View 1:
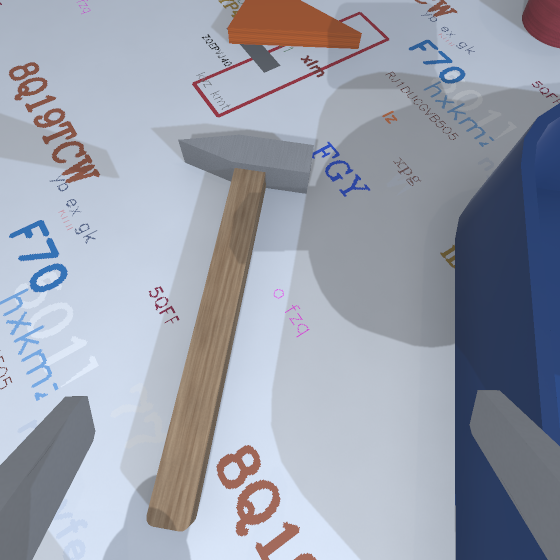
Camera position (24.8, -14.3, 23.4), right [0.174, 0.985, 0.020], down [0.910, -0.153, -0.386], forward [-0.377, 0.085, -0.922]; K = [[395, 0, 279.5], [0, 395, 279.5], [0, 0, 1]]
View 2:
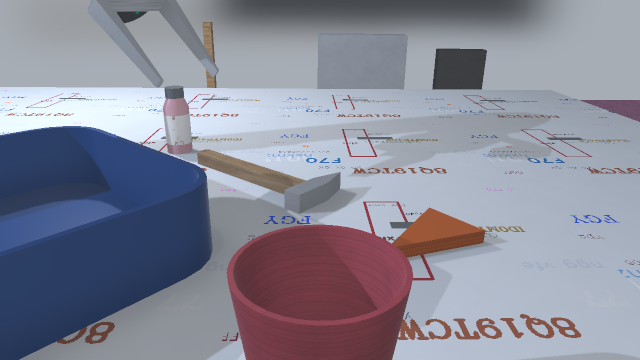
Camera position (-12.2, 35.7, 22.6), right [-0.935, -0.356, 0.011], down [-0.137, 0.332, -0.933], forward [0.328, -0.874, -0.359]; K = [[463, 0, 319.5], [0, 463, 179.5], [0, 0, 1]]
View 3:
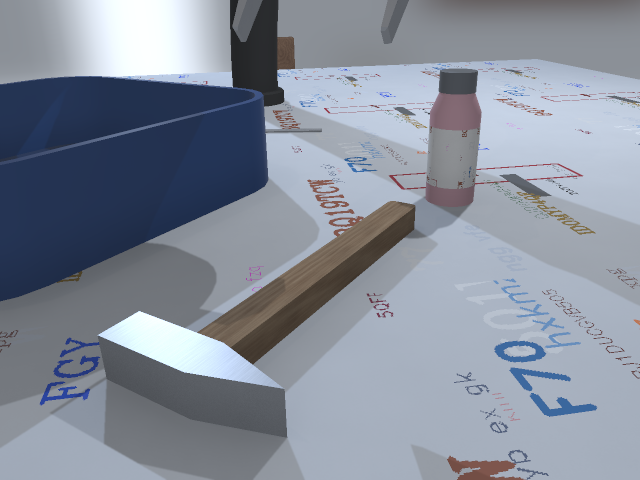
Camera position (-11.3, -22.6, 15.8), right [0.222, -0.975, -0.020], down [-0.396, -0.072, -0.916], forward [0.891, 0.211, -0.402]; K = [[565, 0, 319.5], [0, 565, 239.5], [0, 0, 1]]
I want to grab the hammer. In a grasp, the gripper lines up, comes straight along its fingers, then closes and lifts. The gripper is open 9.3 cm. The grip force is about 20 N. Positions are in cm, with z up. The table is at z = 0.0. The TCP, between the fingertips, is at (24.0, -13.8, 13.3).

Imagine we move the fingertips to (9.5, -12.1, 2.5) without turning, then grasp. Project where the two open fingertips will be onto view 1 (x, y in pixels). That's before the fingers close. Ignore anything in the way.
(192, 184) and (338, 184)

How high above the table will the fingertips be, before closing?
2.5 cm

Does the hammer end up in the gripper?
No

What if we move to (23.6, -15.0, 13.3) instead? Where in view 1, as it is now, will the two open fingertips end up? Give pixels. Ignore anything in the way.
(41, 402) and (420, 396)

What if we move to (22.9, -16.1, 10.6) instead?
(51, 395) and (351, 391)

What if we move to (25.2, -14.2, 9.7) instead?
(127, 462) and (422, 457)

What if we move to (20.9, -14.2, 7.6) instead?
(142, 344) and (371, 342)
